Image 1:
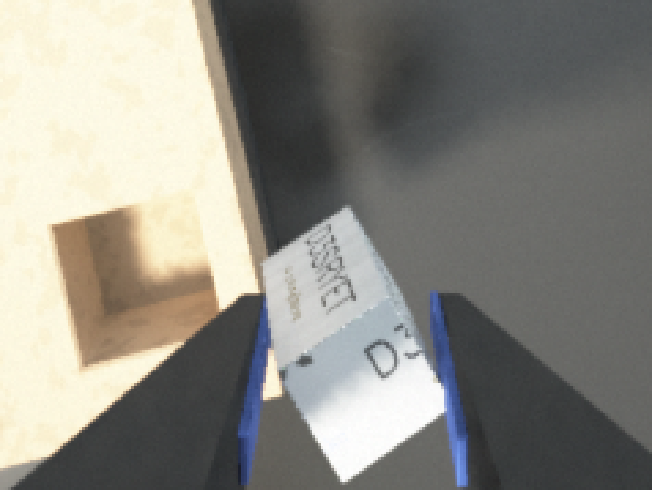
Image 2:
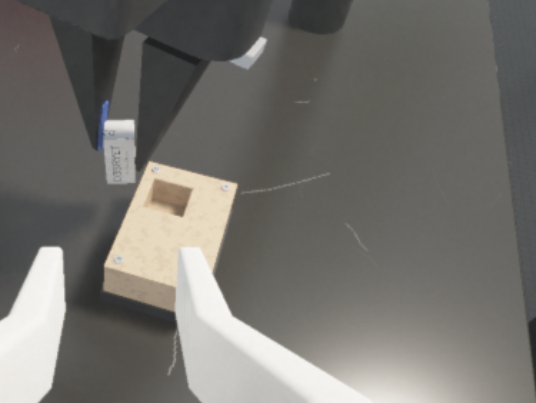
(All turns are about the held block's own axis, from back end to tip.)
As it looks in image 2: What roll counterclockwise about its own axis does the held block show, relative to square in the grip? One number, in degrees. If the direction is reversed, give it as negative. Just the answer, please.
+30.5
